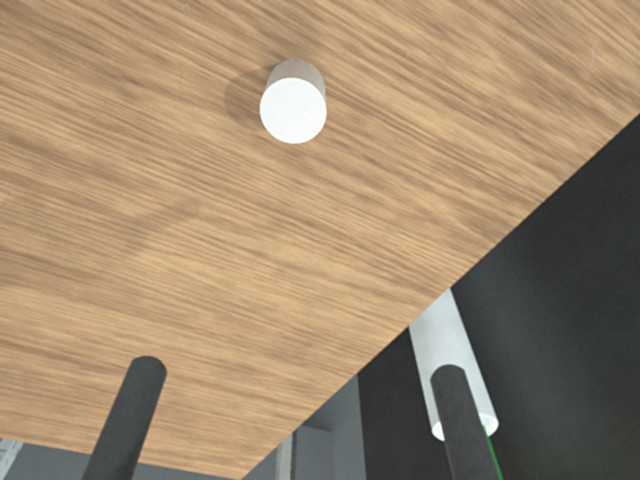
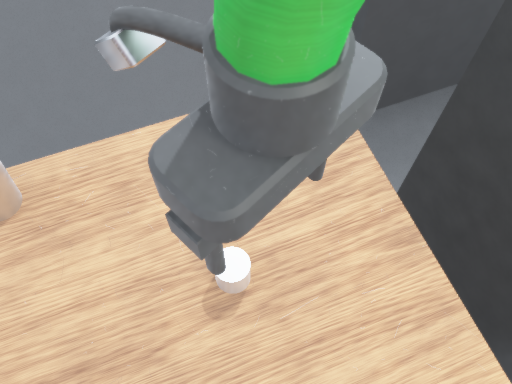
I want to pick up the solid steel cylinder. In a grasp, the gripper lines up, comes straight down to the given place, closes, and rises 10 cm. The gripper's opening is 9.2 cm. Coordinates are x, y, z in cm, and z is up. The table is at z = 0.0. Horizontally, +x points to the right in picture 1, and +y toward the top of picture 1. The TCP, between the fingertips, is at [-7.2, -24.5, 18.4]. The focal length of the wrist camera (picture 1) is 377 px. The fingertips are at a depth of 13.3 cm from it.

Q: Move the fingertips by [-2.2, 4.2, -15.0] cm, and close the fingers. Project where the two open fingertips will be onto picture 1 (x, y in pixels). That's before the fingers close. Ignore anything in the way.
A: [189, 94] and [347, 102]

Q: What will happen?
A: It's held firmly, and lifts cleanly.
